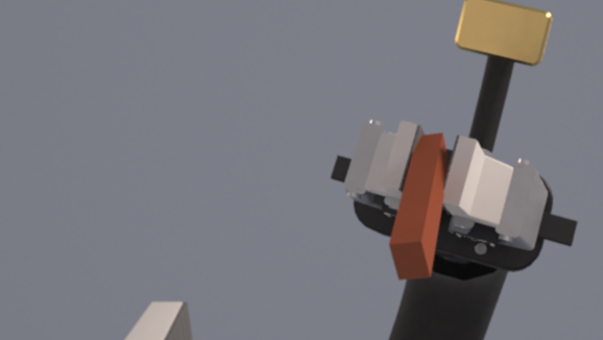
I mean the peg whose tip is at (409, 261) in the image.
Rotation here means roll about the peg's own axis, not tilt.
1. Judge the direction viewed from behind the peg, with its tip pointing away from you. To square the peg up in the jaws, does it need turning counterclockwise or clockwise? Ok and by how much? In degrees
20 degrees counterclockwise

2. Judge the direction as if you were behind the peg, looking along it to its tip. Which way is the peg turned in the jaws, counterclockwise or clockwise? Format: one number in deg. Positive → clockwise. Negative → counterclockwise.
20

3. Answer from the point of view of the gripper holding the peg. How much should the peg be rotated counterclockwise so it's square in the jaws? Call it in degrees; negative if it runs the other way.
20

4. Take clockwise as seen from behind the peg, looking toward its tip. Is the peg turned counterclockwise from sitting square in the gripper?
no

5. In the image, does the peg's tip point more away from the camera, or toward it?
toward
